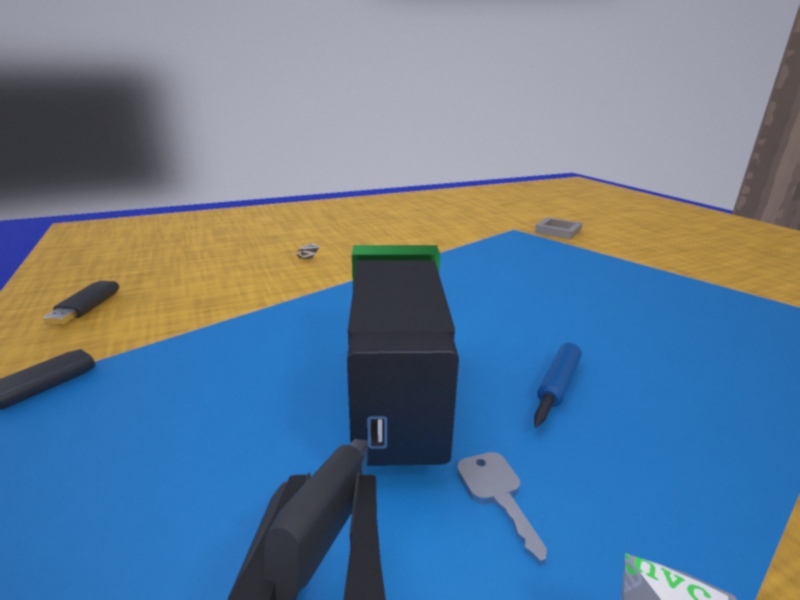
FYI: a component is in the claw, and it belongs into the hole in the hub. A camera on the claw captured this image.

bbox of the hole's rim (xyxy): [370, 418, 384, 446]
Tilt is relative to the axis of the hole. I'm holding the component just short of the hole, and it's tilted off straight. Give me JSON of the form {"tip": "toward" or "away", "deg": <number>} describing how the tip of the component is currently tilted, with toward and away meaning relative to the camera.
{"tip": "away", "deg": 20}
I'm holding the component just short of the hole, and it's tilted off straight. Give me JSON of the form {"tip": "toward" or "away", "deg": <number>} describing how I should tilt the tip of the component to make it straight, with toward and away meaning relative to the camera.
{"tip": "toward", "deg": 20}
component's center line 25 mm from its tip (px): (331, 497)
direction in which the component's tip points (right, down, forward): [0.23, -0.08, 0.97]
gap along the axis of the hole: 14.1 mm
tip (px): (360, 457)
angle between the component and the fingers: 21°
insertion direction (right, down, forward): [-0.04, -0.43, 0.90]
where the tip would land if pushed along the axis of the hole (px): (362, 427)
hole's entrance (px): (377, 432)
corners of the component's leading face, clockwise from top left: (354, 438), (368, 440), (366, 477), (353, 475)
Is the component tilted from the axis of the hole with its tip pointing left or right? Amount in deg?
16° right
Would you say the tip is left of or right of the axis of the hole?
left
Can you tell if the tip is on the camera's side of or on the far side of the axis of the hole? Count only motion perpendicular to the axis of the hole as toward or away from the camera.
camera's side
